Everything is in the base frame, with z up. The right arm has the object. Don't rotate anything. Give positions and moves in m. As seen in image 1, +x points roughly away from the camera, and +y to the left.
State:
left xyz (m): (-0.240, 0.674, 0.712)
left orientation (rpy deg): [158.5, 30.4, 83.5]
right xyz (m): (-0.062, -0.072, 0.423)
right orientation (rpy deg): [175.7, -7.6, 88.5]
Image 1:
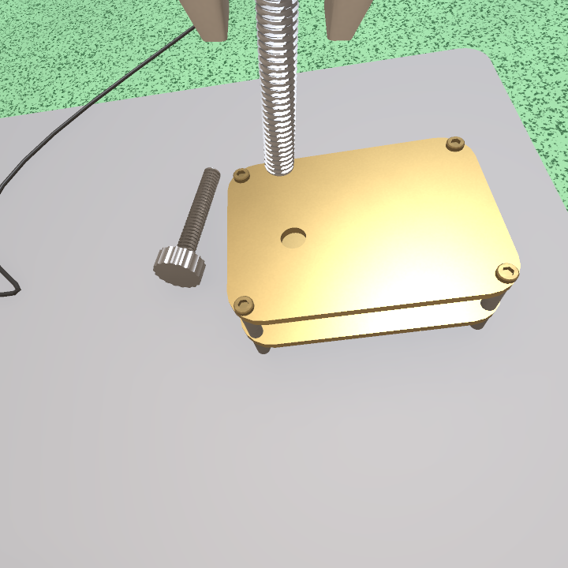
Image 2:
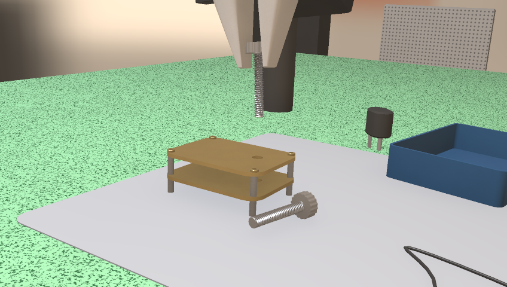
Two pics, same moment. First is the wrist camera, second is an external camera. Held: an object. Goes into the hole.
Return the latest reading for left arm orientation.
[158.5, 30.4, 83.5]

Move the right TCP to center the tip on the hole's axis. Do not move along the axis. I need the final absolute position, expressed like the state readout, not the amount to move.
(-0.062, -0.072, 0.423)
